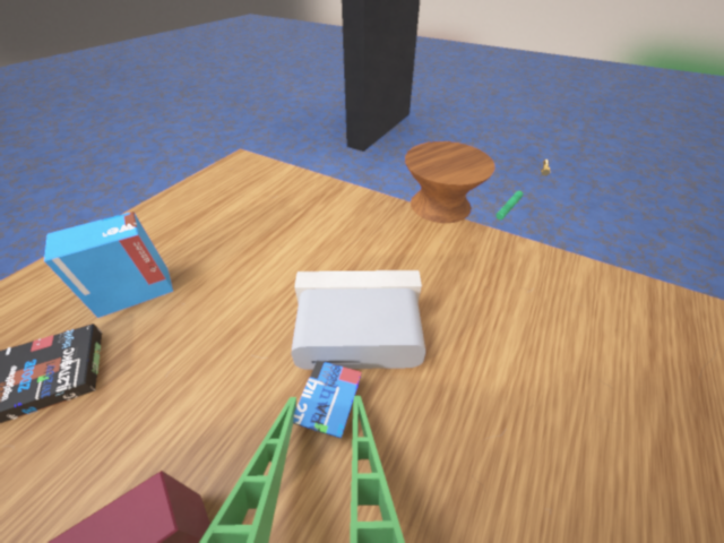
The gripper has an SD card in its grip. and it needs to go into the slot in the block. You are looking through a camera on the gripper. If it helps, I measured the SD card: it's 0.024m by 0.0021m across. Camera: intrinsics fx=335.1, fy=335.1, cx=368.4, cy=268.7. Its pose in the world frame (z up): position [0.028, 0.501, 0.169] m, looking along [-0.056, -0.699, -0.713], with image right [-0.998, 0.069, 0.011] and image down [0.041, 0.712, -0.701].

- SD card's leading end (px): [339, 366]
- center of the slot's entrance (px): [336, 362]
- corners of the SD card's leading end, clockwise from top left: [317, 360], [361, 371], [361, 373], [317, 362]
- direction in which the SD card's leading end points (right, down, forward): [0.27, -0.70, 0.67]
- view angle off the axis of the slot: 61°
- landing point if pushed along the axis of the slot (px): [339, 360]
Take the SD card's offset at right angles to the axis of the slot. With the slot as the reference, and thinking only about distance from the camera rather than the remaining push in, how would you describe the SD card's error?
Closer to the camera than the target
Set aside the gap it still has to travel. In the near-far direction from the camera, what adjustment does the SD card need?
Move it farther from the camera.
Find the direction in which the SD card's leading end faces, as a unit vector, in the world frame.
[-0.34, -0.94, 0.02]
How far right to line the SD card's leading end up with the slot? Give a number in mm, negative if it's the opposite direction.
-1.7
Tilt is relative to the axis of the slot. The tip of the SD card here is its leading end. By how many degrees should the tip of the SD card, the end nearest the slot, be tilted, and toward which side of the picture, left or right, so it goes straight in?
17° to the left
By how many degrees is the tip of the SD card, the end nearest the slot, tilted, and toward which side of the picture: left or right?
17° to the right
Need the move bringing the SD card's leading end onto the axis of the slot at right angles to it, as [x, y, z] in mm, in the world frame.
[1.8, -0.1, -1.7]
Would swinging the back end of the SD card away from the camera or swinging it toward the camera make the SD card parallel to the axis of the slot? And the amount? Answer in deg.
toward, 2°
